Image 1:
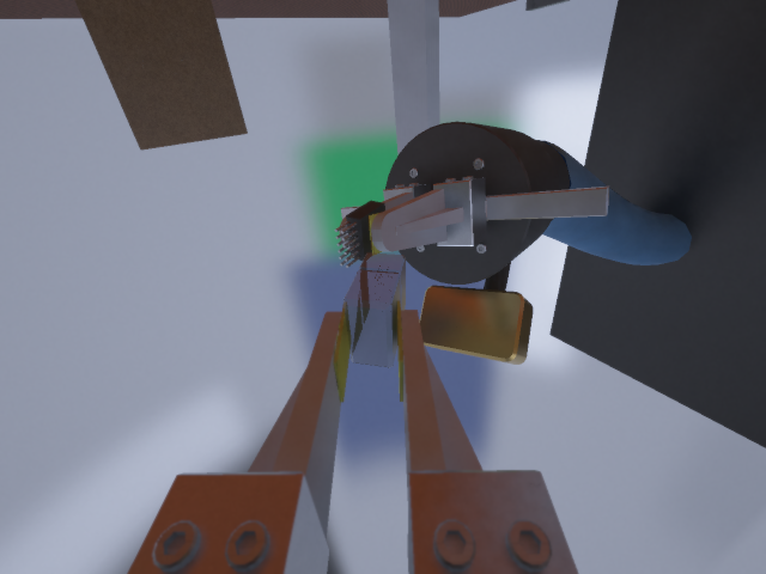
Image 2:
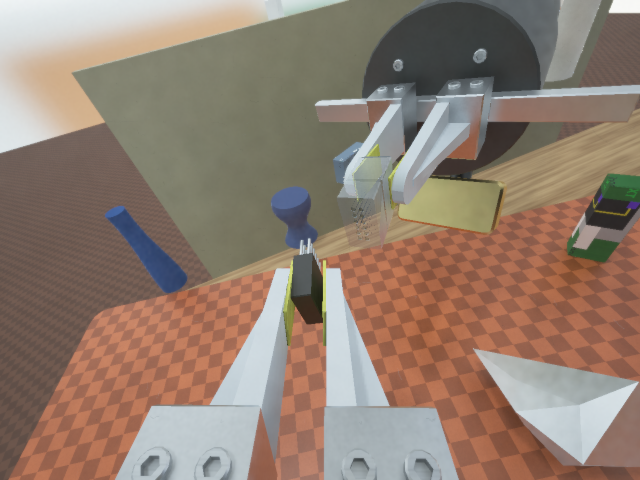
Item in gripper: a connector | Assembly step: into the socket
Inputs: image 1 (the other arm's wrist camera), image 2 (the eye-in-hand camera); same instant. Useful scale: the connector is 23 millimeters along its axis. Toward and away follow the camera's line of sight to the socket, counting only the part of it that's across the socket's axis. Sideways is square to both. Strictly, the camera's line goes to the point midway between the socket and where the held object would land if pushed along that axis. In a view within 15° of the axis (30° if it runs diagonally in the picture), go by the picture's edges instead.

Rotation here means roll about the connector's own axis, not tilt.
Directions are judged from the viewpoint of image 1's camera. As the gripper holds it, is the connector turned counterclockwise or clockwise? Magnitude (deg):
14° clockwise
